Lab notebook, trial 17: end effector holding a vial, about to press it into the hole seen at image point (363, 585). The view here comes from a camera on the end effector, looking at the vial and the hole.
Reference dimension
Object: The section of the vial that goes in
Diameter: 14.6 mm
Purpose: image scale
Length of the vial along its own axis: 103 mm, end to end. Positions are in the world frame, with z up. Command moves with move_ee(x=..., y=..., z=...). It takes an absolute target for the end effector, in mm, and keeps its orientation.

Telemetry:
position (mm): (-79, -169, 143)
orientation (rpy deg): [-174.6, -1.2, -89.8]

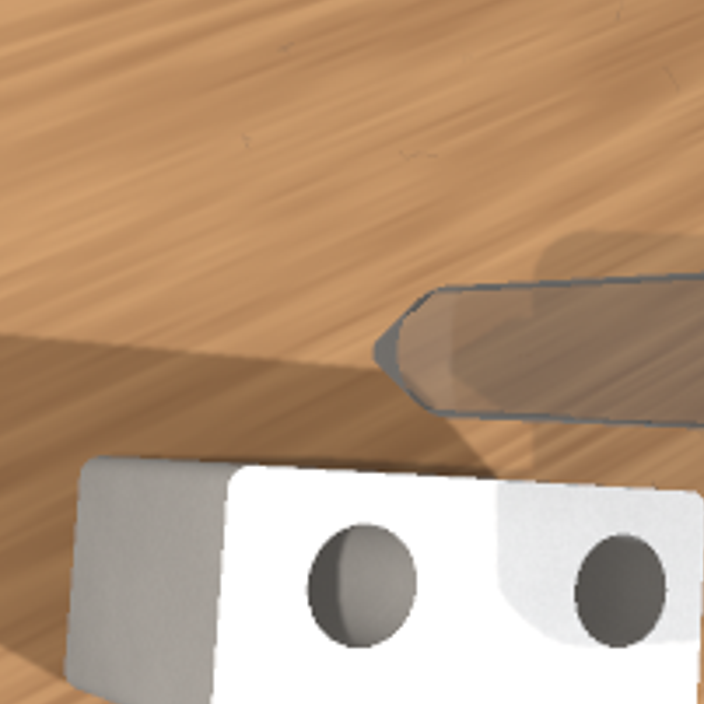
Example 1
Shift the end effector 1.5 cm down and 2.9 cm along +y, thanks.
move_ee(x=-79, y=-140, z=128)
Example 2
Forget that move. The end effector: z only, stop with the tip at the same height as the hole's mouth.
move_ee(x=-79, y=-169, z=127)
